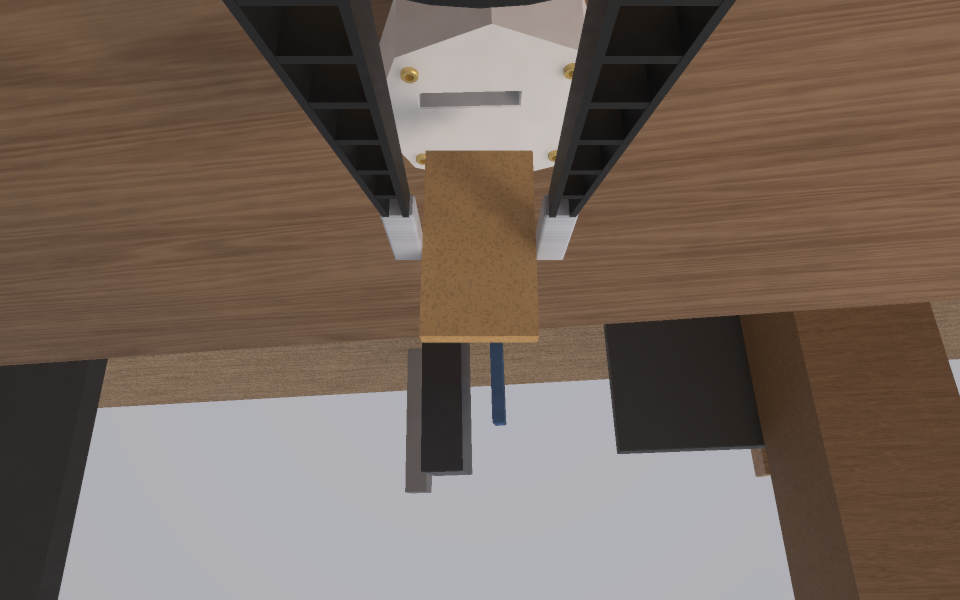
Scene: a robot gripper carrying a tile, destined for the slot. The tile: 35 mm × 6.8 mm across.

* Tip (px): [479, 155]
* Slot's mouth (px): [469, 100]
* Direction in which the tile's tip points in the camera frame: [0.00, -0.94, 0.33]
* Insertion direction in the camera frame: [-0.03, -0.93, 0.35]
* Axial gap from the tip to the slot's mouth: 25.7 mm
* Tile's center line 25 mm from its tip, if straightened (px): [481, 222]
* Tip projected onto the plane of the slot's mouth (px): [477, 93]
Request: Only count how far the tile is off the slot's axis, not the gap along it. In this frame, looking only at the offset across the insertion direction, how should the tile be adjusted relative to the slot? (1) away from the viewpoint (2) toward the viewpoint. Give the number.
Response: 1
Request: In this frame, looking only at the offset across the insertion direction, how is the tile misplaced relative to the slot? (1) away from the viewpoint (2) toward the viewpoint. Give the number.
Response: 2
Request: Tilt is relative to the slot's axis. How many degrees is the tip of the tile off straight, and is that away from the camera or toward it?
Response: 1.6°, toward the camera
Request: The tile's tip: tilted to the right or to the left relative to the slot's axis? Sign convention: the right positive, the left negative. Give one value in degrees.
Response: +1.5
